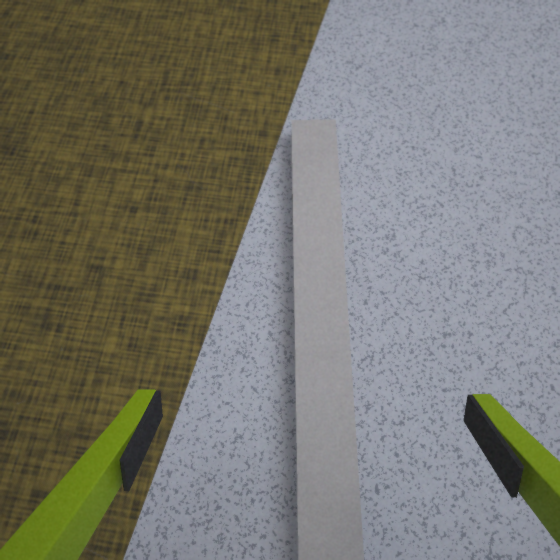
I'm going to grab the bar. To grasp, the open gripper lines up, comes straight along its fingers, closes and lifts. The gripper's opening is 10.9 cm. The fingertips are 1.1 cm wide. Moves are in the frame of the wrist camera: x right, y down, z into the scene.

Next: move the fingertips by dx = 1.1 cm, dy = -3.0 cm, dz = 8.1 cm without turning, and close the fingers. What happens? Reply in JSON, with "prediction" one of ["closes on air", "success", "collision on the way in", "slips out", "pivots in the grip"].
{"prediction": "closes on air"}

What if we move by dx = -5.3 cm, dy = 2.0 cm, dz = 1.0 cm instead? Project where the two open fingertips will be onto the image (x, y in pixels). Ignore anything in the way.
[31, 447] and [313, 451]

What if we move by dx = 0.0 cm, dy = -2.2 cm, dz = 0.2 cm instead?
[163, 341] and [462, 344]
